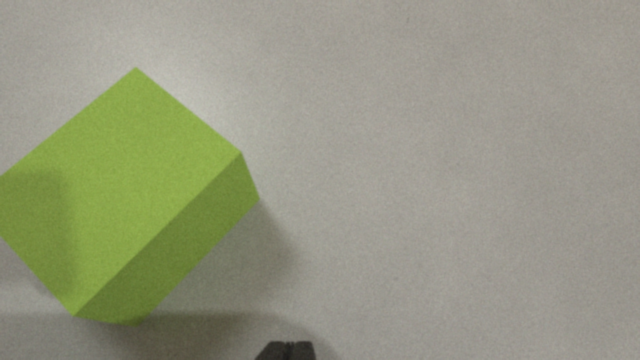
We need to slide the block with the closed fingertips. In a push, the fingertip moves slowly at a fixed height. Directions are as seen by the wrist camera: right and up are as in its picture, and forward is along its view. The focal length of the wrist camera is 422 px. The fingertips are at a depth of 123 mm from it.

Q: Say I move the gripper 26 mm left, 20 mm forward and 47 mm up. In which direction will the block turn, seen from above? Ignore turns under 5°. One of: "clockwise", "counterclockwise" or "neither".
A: counterclockwise
